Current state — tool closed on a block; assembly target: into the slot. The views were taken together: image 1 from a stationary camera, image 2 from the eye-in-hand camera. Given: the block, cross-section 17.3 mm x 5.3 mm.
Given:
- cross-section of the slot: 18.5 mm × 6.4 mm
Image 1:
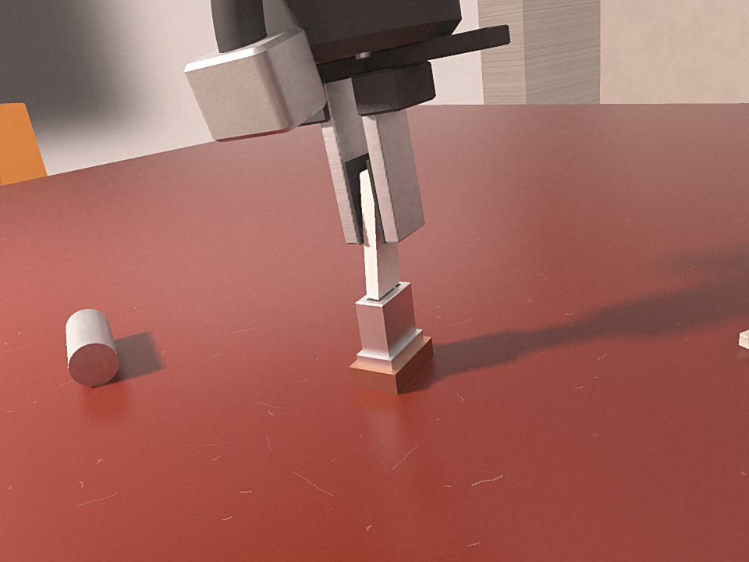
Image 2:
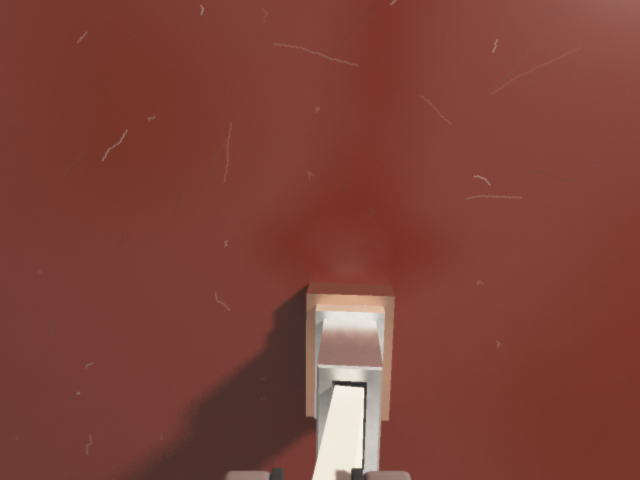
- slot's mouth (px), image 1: [383, 291]
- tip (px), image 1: [383, 291]
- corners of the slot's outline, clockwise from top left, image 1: [365, 300], [387, 282], [401, 284], [379, 301]
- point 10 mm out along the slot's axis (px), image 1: [380, 268]
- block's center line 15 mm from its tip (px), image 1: [381, 256]
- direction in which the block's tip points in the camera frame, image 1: [0.05, 0.91, 0.40]
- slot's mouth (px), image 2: [348, 426]
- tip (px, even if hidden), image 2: [349, 427]
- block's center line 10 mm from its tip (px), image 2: [343, 464]
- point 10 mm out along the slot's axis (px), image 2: [348, 463]
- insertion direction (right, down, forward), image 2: [0.07, -0.21, 0.98]
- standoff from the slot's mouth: 0.4 mm
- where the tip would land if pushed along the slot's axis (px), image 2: [349, 426]
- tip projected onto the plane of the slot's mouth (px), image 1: [383, 291]
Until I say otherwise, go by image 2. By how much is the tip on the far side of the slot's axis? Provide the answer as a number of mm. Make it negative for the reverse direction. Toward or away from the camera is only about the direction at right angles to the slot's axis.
0.0
